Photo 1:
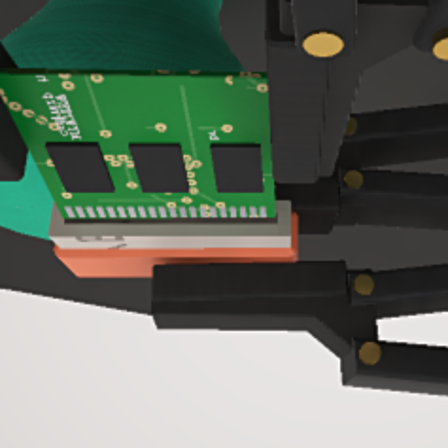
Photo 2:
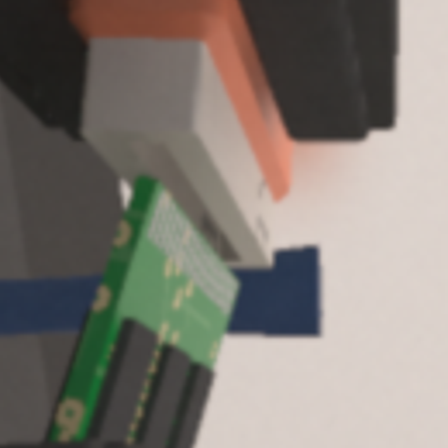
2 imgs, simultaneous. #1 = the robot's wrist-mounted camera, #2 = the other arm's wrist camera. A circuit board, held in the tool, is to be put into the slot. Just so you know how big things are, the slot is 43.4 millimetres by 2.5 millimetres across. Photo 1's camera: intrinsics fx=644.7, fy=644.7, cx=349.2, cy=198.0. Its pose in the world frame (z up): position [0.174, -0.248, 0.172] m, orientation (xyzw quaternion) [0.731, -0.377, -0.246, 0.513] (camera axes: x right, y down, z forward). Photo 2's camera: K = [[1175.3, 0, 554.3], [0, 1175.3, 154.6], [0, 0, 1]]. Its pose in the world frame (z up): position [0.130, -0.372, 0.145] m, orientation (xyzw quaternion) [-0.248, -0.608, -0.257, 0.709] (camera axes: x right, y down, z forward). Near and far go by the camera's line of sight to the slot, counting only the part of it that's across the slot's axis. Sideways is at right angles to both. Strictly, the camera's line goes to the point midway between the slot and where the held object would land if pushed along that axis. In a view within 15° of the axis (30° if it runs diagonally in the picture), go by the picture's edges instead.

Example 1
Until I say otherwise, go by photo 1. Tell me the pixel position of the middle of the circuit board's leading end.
[171, 215]
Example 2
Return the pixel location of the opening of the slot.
[172, 218]
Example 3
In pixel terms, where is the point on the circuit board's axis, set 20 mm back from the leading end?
[154, 150]
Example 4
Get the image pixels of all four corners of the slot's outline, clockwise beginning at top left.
[65, 212], [278, 212], [277, 223], [63, 223]
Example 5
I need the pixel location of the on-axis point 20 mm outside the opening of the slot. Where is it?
[154, 175]
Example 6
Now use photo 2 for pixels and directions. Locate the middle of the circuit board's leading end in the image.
[198, 237]
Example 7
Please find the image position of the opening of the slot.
[197, 213]
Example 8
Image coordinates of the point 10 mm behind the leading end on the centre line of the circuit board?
[164, 346]
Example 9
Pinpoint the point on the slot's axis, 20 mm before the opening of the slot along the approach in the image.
[180, 440]
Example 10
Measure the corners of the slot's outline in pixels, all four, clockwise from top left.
[128, 141], [164, 142], [243, 262], [219, 261]
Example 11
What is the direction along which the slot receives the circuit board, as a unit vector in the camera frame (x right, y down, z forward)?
[-0.01, -0.96, 0.29]
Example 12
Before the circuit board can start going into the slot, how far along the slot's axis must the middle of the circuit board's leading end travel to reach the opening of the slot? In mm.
2.2 mm
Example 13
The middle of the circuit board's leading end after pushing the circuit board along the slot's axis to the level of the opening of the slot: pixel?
[199, 213]
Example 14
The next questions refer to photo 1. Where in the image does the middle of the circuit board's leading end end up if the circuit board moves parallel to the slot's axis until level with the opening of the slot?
[172, 219]
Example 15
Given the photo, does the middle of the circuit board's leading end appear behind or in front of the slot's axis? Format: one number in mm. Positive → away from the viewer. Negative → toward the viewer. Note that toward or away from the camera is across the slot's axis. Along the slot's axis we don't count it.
-0.2
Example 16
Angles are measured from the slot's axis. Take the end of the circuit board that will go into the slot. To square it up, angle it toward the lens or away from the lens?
Away from the lens
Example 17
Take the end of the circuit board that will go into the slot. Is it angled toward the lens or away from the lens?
Toward the lens
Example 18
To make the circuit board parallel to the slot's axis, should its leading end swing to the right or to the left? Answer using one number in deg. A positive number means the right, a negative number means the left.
4.8
